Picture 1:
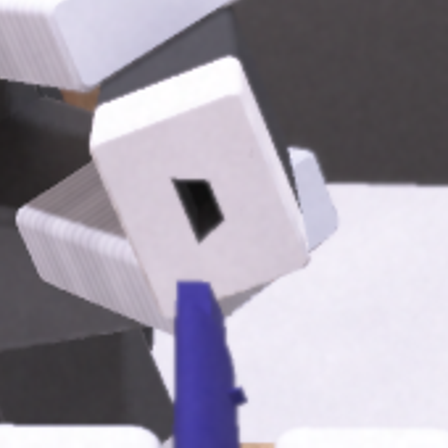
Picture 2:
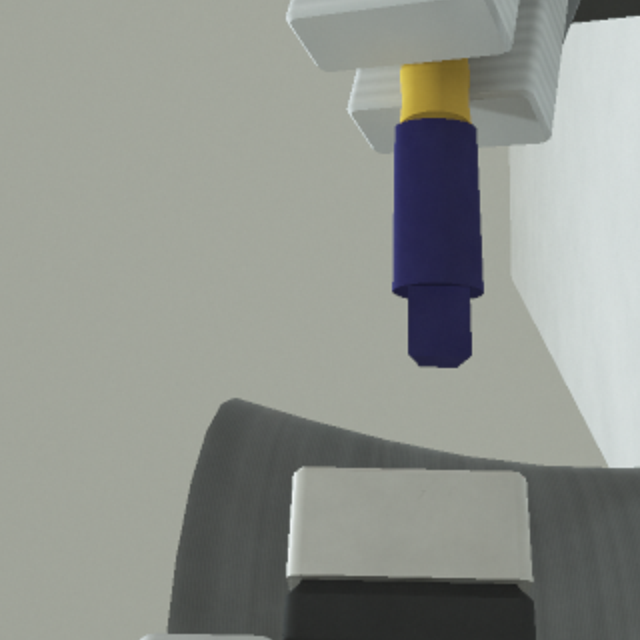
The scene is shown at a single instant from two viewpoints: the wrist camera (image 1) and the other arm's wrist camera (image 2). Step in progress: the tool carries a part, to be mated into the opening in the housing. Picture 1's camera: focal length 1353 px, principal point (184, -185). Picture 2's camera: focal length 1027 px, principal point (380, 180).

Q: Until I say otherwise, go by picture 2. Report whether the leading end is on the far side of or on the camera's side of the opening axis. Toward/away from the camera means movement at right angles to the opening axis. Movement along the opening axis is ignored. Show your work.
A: Picture 2: leading end at (439, 362), opening at (407, 497)
Picture 1: leading end at (203, 304), opening at (200, 205)
Let g be the gap along the axis, d the offset away from picture 2's camera, and s the offset to the right in picture 2
s ≈ 2.4 mm
In picture 2 it looks 10.1 mm out along the axis: 0.95 g - 0.31 d + 0.01 s = 10.1
In picture 1 it looks -0.1 mm across the axis (right is positive): 0.95 d + 0.3 s = -0.1
Solving: g = 10.3 mm, d = -0.9 mm
Answer: Camera's side
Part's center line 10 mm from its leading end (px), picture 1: (206, 385)
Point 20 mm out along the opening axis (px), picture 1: (205, 344)
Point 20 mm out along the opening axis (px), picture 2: (408, 260)
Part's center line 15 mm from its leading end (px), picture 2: (436, 202)
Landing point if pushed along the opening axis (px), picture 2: (441, 493)
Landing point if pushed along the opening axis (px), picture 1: (201, 237)
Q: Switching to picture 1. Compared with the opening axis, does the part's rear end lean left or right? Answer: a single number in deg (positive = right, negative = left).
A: 0
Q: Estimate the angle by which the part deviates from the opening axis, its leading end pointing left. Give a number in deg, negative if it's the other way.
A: 0
